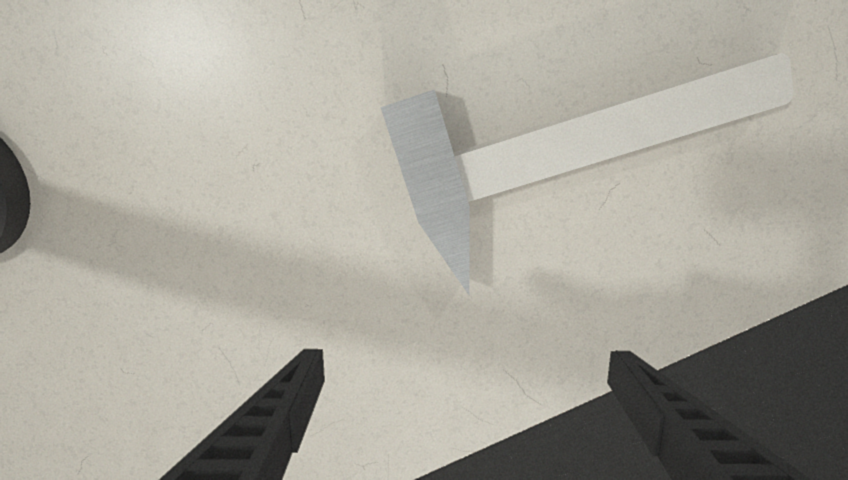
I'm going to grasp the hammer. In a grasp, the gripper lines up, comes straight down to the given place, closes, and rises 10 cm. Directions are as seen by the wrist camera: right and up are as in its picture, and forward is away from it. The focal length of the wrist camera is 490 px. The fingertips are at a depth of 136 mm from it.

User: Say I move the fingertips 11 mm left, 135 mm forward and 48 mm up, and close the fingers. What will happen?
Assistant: It's held firmly, and lifts cleanly.
